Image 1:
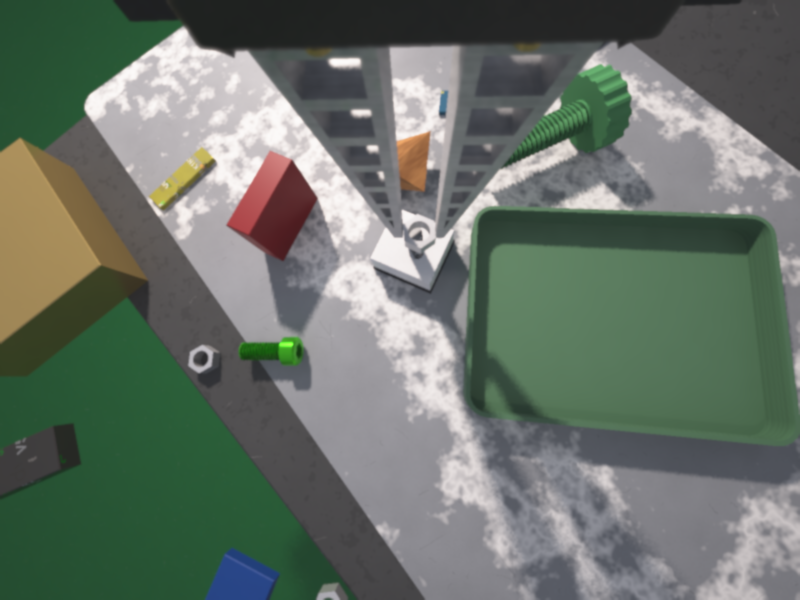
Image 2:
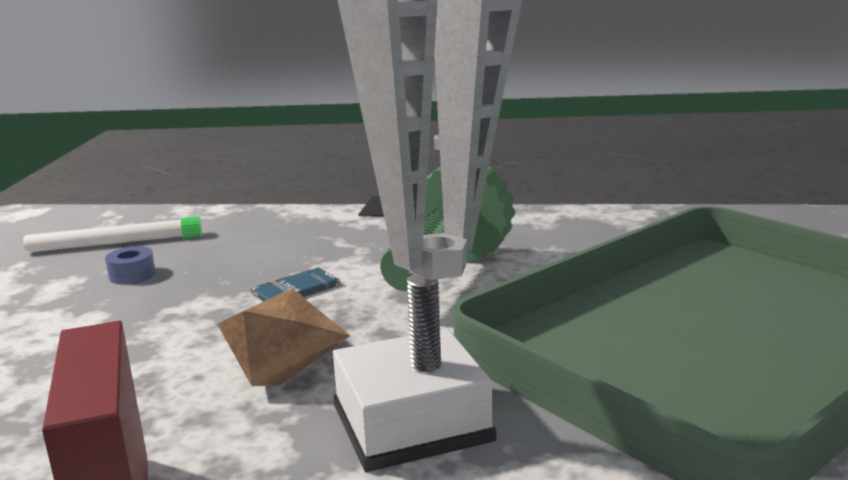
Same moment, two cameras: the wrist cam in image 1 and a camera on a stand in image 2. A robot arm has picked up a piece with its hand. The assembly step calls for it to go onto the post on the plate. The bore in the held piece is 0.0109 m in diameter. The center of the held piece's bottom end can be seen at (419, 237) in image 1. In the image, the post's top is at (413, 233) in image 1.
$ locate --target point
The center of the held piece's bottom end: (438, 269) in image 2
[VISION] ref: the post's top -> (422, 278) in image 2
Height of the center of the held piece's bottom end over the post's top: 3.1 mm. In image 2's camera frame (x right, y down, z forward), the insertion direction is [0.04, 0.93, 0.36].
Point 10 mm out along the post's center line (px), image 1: (412, 225)
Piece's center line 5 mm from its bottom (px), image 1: (419, 233)
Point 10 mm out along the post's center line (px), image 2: (421, 248)
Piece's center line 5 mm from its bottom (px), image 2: (438, 253)
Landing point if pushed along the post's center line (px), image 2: (438, 278)
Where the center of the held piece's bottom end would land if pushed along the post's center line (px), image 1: (419, 239)
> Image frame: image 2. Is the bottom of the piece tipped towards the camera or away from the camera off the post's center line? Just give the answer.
Towards
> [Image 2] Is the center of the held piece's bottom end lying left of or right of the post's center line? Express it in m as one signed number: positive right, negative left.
0.005
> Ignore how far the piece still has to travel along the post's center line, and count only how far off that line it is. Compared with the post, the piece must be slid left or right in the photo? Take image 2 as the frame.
Left
